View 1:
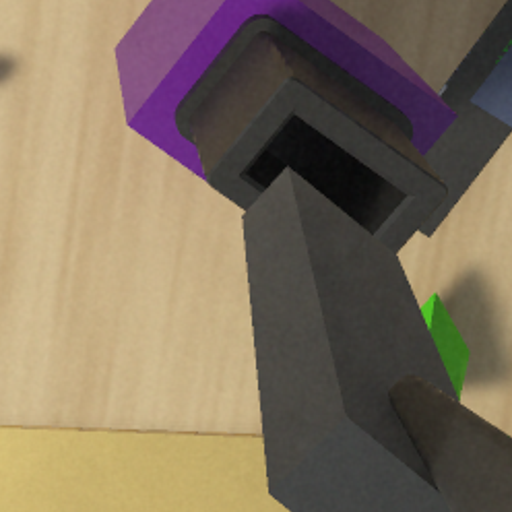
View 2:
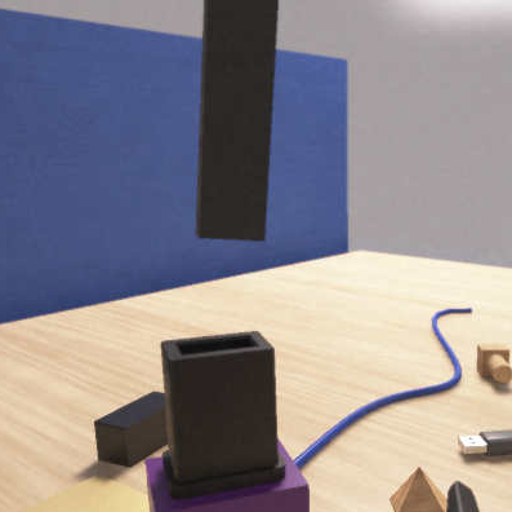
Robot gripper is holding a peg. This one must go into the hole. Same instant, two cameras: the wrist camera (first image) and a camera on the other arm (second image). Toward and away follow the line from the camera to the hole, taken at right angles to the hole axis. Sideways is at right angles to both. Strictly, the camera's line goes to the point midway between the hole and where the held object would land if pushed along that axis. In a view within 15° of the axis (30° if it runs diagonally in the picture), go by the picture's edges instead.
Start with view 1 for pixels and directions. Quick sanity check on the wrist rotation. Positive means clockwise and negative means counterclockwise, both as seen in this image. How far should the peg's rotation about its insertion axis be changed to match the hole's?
-3°
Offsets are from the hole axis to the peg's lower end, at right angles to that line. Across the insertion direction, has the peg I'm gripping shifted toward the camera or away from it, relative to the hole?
It has shifted toward the camera.
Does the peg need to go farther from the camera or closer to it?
Farther from the camera, by 4.3 mm.
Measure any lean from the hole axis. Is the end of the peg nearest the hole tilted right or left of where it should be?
right
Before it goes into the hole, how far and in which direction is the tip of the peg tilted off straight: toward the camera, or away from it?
5° away from the camera
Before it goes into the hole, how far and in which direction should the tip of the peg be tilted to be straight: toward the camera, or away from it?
5° toward the camera
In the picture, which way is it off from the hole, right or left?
left
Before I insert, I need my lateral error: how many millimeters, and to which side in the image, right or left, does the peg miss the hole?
3.9 mm, left
